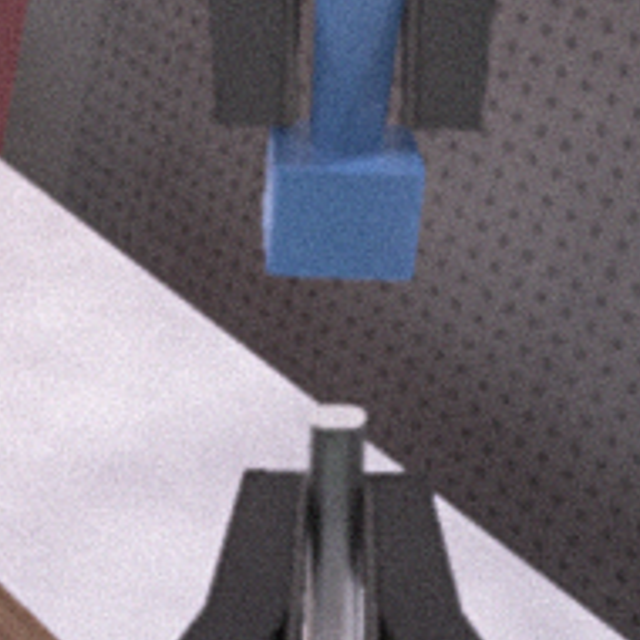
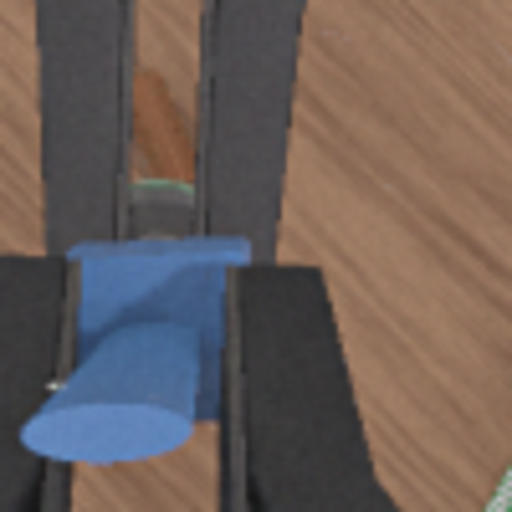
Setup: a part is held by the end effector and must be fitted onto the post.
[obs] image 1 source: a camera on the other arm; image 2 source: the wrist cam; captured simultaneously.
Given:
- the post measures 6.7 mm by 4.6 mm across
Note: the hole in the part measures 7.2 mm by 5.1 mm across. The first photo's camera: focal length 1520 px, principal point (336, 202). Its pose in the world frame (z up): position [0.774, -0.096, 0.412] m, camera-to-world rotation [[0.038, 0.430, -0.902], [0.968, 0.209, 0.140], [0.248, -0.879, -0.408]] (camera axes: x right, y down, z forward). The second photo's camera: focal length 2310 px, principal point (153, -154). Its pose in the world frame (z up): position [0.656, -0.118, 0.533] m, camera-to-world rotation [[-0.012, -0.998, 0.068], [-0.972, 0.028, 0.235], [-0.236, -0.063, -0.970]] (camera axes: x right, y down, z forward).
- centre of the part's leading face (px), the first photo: (335, 250)
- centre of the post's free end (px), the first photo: (336, 416)
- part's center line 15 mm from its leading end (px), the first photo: (348, 120)
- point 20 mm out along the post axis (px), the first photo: (339, 262)
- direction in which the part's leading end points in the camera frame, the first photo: [-0.09, 0.90, 0.43]
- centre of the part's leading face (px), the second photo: (164, 318)
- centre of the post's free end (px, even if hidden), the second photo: (158, 305)
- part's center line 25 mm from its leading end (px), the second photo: (141, 364)
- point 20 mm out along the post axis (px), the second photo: (158, 334)
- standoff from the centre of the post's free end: 22 mm
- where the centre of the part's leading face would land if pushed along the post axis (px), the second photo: (164, 289)
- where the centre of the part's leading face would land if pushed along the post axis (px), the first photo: (332, 424)

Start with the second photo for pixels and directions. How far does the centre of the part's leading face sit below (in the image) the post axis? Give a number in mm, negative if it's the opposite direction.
-2

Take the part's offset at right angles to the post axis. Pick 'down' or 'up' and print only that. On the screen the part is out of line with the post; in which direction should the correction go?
down

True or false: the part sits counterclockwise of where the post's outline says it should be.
True.

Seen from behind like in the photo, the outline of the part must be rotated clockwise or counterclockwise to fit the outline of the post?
clockwise

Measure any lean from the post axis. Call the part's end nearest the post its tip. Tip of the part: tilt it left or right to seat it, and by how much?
Left by 4.0°

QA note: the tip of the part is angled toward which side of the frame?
Right

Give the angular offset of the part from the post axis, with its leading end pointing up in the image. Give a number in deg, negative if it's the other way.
0.5

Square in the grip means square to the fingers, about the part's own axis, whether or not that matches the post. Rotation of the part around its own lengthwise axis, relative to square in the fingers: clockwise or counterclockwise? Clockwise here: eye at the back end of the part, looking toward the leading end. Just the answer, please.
counterclockwise
